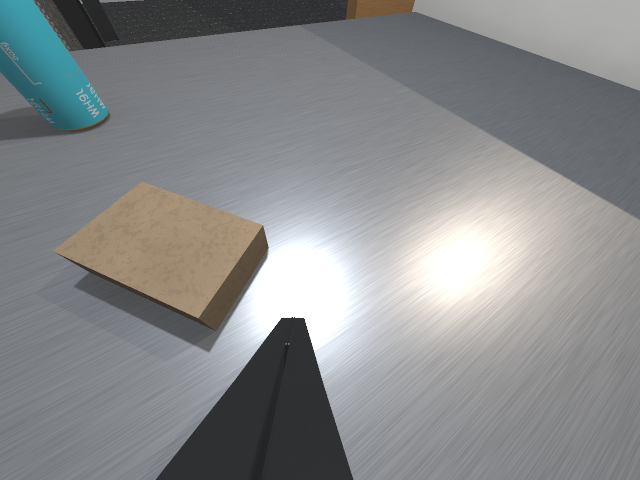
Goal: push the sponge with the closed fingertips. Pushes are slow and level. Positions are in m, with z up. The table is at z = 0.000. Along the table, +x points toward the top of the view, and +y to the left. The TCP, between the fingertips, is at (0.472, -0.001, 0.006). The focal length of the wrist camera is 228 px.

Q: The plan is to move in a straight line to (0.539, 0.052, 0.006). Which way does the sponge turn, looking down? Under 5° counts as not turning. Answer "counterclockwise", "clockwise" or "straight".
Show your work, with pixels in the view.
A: The push goes from (292, 331) to (226, 234).
In the view, it goes mostly up.
The center of mass is at (175, 249). Projected to the push's height, it's at (180, 255).
The push's line passes right of the center of mass.
Pushing up, right of the center of mass, turns it counterclockwise.
Answer: counterclockwise
